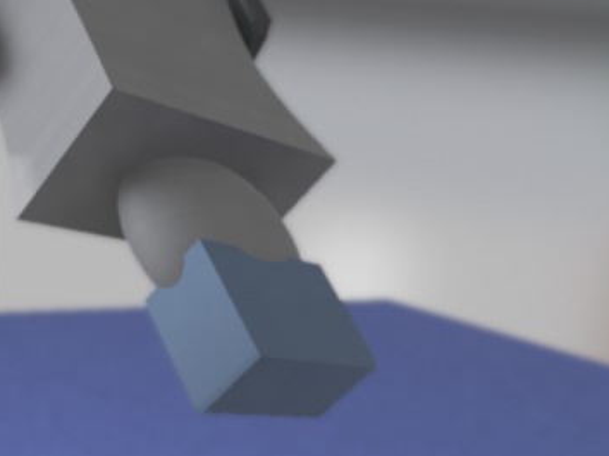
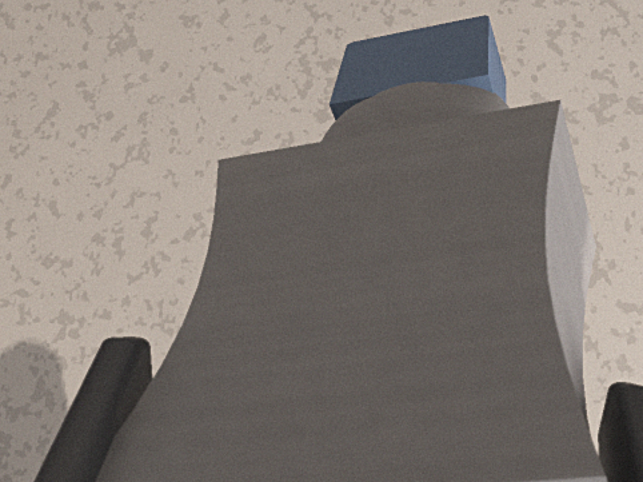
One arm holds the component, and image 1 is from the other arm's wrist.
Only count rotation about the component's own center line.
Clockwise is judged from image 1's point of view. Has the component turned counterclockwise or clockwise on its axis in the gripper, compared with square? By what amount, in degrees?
Clockwise, 20.1°
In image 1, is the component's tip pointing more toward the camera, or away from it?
Toward
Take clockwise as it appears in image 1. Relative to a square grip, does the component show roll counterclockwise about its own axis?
No
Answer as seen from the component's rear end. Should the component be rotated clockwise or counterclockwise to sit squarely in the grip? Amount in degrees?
Clockwise, 20.1°
